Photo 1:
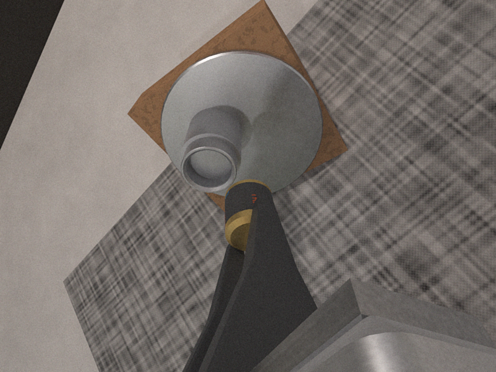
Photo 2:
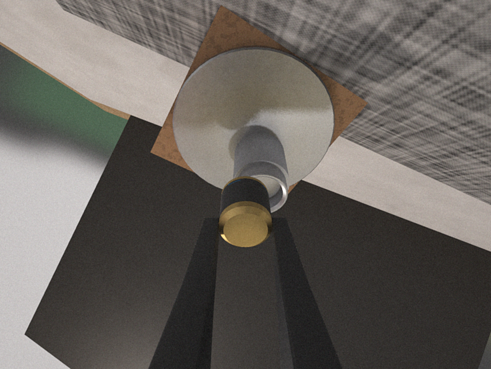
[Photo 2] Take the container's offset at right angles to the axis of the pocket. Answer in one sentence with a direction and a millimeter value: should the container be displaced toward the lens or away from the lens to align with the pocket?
It should be displaced 18.5 mm away from the lens.
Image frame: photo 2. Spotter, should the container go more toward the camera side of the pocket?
No
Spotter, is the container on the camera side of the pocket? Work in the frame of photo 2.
Yes
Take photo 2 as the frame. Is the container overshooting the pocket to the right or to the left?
left
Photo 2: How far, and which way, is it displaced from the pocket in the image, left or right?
8.6 mm left
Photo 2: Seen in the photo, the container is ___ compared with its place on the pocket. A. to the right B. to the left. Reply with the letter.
B
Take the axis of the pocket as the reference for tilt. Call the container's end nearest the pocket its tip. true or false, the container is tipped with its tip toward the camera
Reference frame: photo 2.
false
